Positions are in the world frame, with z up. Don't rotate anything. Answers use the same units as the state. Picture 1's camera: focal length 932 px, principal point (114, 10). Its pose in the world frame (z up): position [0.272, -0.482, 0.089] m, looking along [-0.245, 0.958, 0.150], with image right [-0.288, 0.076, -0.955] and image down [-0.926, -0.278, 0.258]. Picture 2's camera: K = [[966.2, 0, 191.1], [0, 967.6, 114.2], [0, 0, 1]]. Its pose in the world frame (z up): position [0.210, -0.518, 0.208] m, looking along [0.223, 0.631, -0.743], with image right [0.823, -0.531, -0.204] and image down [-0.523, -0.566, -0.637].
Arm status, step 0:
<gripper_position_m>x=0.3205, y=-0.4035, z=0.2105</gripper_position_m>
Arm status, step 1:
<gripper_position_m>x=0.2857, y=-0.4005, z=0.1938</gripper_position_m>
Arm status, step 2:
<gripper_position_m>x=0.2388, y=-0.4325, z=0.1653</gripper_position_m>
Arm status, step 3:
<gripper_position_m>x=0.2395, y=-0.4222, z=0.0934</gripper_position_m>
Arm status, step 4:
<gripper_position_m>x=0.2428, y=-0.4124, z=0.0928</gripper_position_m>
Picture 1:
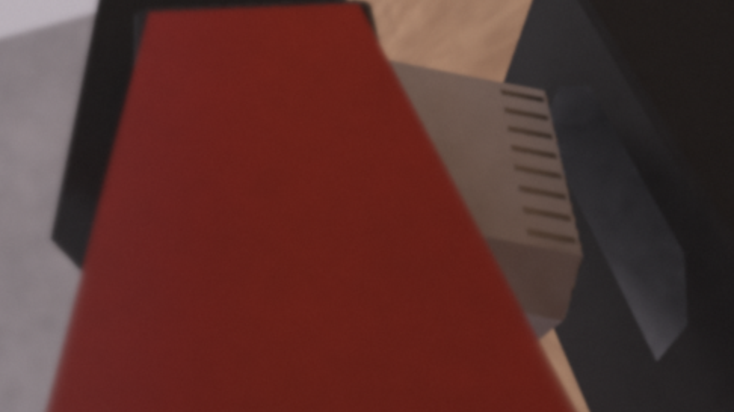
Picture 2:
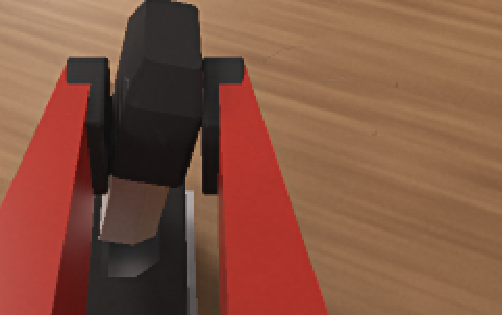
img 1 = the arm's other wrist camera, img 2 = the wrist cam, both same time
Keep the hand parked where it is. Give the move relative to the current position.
x=0.0000, y=0.0000, z=0.0000
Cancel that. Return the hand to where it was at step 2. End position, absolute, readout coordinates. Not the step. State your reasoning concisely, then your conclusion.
Now at x=0.2428, y=-0.4124, z=0.0928
Move by x=-0.0040, y=-0.0201, z=0.0725
x: 0.2428 - 0.0040 = 0.2388
y: -0.4124 - 0.0201 = -0.4325
z: 0.0928 + 0.0725 = 0.1653
Answer: x=0.2388, y=-0.4325, z=0.1653
